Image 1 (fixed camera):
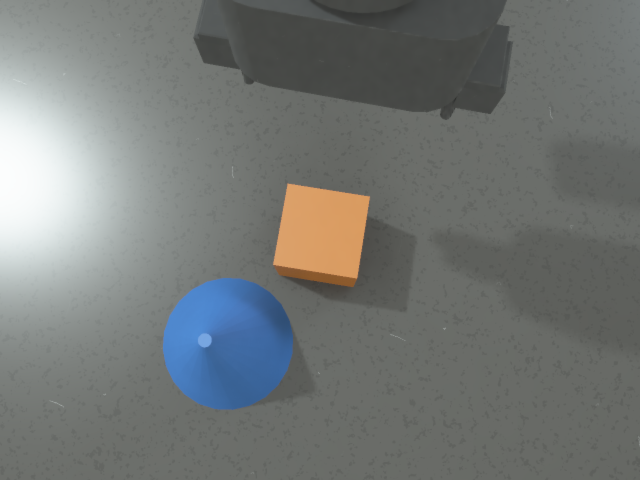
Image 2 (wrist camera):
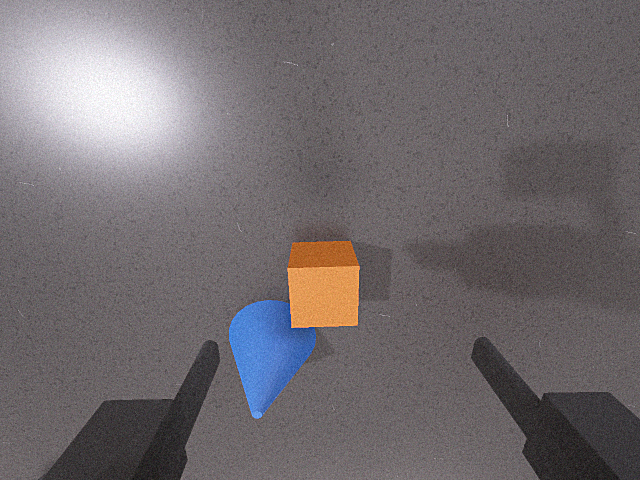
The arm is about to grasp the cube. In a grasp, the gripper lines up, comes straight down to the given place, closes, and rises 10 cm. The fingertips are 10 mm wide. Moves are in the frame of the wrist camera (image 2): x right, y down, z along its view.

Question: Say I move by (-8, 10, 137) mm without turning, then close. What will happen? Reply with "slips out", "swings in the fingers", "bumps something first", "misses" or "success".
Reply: success
